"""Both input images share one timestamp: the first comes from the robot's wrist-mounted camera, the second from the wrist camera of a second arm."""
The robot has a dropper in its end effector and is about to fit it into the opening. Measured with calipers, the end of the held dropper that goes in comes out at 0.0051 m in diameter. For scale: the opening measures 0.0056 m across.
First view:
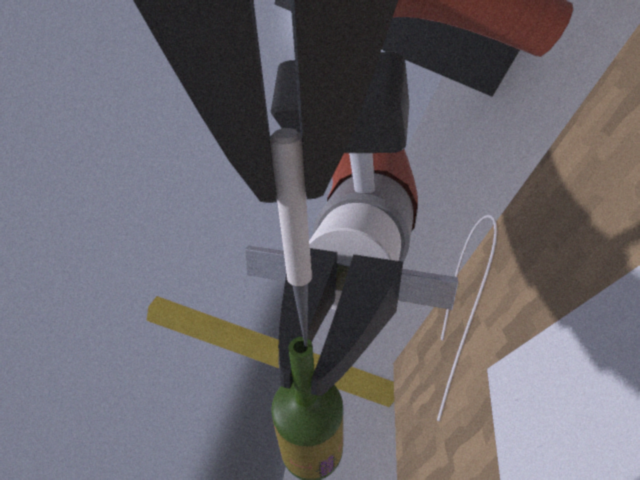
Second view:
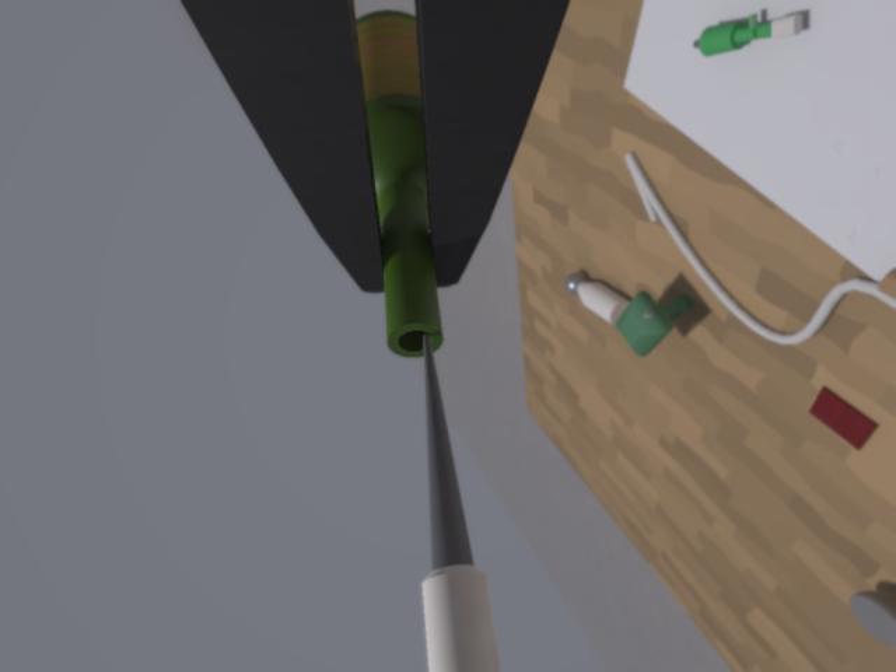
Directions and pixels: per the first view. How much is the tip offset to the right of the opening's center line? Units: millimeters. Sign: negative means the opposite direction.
2.1

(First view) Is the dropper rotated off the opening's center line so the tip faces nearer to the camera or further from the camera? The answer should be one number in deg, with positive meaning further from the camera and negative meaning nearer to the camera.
1

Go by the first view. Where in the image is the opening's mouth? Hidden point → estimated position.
(300, 346)

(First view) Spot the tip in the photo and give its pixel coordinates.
(306, 345)

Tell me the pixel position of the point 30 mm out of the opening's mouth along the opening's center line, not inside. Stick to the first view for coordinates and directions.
(294, 291)

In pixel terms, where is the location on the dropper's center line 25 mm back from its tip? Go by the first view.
(301, 300)

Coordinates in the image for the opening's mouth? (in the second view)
(415, 341)

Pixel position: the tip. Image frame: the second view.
(426, 336)

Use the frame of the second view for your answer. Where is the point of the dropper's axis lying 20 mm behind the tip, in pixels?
(439, 453)

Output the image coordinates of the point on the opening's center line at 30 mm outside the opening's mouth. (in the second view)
(432, 530)

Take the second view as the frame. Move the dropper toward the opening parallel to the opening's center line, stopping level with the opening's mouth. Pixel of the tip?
(426, 335)

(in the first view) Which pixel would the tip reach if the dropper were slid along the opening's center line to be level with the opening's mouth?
(306, 345)
